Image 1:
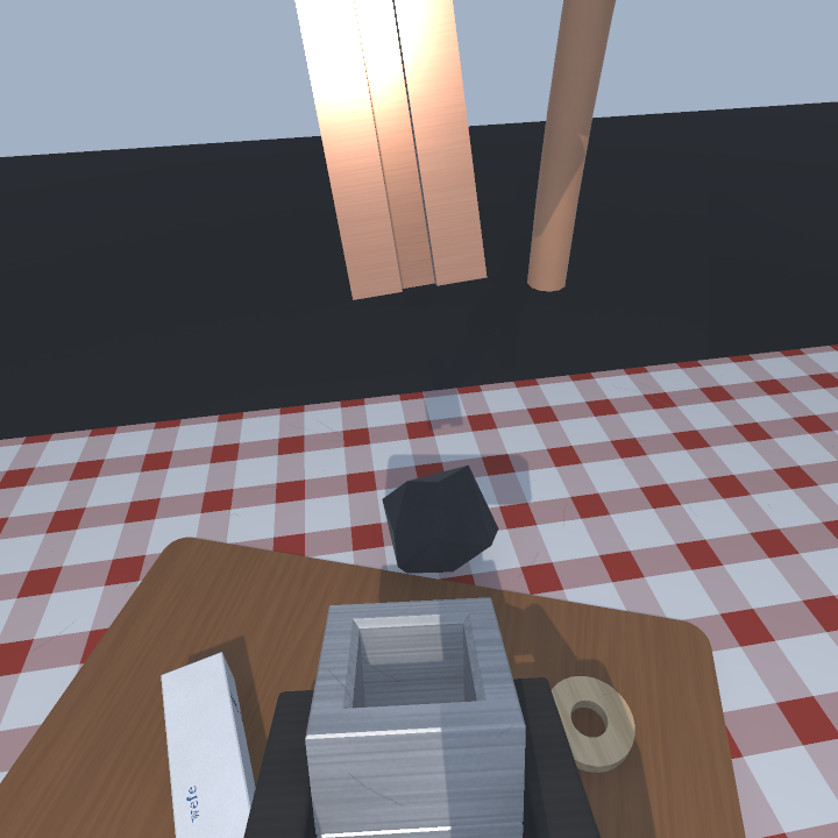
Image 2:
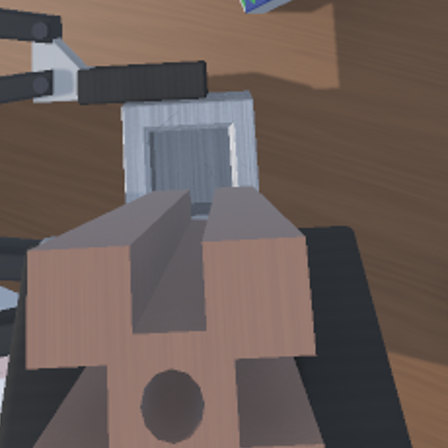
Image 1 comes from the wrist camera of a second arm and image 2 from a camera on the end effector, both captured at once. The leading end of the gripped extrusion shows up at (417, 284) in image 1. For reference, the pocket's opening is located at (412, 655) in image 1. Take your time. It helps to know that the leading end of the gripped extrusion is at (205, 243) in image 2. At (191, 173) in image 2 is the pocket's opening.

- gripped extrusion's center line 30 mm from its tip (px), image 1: (384, 80)
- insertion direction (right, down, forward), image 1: [0.03, 0.96, 0.29]
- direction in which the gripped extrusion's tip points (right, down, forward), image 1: [0.16, 0.94, 0.29]
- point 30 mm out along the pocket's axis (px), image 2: (187, 192)
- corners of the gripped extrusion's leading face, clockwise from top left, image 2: (153, 191), (252, 185), (260, 297), (157, 302)
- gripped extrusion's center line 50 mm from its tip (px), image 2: (200, 270)
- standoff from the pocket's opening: 69 mm
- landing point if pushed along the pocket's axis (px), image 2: (208, 185)
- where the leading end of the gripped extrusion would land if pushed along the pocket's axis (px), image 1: (428, 639)
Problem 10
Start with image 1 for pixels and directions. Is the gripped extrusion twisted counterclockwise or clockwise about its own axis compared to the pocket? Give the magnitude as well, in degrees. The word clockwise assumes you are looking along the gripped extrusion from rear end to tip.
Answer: 0°
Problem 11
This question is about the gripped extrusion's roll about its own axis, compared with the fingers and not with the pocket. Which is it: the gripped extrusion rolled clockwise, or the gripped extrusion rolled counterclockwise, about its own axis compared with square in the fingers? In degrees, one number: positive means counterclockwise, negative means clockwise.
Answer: 0
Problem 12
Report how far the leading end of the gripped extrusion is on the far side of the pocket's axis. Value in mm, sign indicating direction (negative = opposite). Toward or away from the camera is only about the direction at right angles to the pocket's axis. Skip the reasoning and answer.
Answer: 5
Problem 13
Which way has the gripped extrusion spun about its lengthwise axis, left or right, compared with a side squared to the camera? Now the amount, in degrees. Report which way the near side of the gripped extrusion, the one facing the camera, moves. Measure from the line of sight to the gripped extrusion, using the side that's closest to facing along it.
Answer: right, 1°
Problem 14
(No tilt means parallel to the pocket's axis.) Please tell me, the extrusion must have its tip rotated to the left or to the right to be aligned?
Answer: To the left.
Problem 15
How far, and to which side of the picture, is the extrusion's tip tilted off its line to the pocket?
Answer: 7° to the right
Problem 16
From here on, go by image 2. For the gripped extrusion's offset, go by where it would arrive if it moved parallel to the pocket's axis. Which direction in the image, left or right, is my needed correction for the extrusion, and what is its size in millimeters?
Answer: Left, 5 mm
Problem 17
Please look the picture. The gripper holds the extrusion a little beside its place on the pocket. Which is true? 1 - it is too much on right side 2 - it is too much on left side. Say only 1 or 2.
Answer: 1
